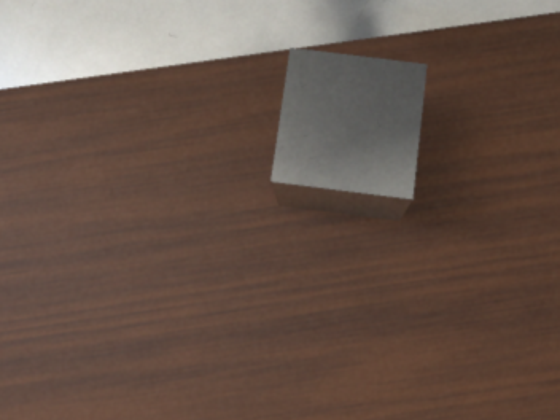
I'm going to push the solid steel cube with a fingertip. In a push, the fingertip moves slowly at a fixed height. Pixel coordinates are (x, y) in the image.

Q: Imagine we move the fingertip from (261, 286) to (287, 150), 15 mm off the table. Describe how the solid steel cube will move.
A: It slides, and turns clockwise by about 30° (seen from above).
